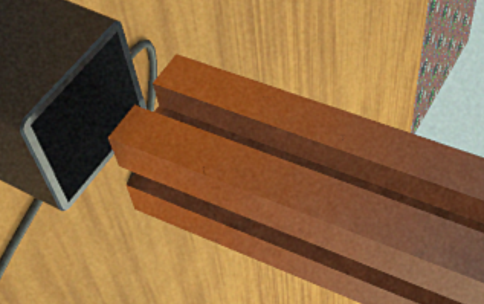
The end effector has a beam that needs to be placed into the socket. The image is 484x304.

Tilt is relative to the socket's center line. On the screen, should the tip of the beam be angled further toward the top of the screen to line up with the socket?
Yes

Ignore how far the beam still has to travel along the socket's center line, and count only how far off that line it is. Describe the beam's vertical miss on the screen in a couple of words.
Too far up

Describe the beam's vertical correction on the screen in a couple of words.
Move it down

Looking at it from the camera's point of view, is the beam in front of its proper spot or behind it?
behind

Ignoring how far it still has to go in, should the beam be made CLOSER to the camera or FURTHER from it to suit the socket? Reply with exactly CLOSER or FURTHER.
CLOSER

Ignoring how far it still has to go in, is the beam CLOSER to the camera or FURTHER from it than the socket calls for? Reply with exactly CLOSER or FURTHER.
FURTHER
